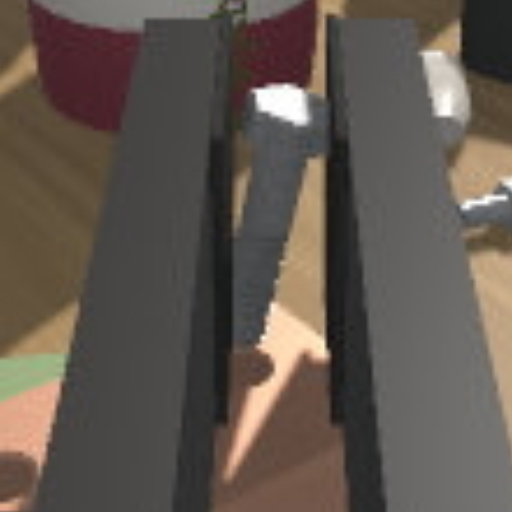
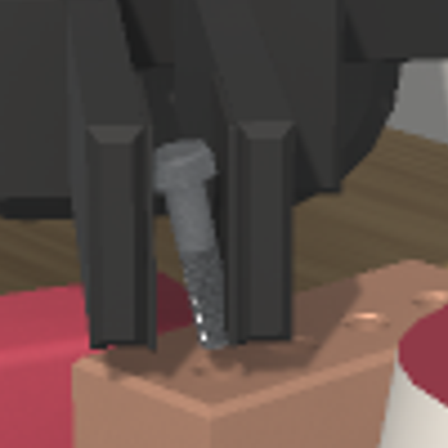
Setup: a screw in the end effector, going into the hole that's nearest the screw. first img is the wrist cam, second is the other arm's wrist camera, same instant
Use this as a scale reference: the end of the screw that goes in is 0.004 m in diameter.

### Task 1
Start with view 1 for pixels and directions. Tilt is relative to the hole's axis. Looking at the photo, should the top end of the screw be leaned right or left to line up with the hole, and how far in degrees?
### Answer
Left, 12°

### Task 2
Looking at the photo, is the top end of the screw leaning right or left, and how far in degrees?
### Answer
Right, 12°

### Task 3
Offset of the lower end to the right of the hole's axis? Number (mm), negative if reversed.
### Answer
0.0
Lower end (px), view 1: (239, 333)
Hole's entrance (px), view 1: (240, 367)
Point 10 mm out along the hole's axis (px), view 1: (238, 256)
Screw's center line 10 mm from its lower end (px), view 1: (265, 222)
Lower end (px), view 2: (219, 341)
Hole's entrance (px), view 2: (218, 368)
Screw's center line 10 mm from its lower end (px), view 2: (197, 246)
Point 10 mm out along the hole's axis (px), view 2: (217, 272)
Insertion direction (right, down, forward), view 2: [0.01, 0.92, 0.39]
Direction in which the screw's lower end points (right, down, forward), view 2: [0.21, 0.89, 0.40]
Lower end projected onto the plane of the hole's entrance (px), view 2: (219, 369)
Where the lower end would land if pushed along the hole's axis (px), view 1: (239, 365)

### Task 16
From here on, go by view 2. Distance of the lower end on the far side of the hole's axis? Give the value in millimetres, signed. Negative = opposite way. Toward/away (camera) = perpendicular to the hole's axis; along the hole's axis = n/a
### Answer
-0.3
